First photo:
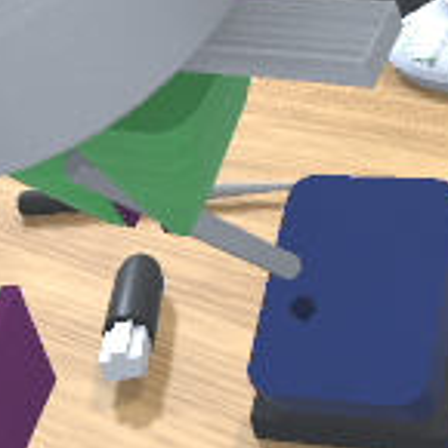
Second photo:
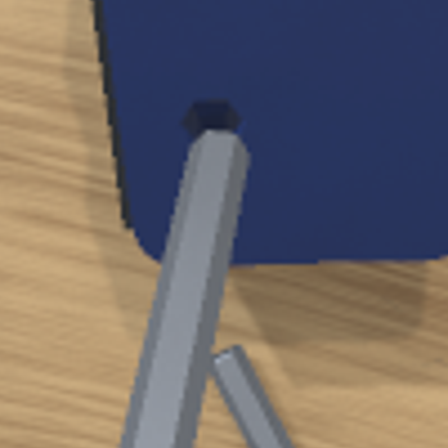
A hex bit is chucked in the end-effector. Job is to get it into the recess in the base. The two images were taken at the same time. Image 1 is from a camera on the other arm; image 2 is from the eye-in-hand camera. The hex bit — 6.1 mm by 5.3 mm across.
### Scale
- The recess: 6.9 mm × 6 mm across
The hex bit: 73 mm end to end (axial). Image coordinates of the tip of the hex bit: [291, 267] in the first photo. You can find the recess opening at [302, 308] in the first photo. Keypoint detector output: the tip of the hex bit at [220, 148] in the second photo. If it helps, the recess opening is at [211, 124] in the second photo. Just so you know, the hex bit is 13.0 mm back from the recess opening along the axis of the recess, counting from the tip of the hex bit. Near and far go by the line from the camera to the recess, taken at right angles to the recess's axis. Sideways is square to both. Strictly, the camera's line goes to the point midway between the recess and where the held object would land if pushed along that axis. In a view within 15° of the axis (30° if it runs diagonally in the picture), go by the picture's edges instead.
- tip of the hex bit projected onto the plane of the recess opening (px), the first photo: [309, 290]
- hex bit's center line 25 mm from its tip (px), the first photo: [228, 238]
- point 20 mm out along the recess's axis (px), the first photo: [272, 274]
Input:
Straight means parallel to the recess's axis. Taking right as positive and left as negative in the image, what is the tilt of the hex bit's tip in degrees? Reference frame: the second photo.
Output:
10°
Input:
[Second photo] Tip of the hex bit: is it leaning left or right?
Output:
Right.
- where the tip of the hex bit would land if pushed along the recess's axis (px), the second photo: [217, 88]
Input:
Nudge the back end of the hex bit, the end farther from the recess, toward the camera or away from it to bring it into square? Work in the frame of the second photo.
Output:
Toward the camera
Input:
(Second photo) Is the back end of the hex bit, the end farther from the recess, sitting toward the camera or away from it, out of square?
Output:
Away from it
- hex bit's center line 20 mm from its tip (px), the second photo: [188, 295]
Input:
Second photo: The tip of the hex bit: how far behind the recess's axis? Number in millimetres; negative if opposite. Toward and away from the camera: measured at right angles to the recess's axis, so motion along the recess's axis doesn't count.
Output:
-4.8
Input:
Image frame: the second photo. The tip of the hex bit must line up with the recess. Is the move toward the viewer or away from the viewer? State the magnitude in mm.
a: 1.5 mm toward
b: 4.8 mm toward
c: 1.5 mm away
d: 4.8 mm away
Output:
d
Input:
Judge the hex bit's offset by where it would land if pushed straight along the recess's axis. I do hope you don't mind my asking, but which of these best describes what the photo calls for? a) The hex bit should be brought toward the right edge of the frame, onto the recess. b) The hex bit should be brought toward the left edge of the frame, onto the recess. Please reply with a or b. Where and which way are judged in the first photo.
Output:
b
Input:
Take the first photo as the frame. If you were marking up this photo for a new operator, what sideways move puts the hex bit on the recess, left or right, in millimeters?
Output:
Left, 4.2 mm
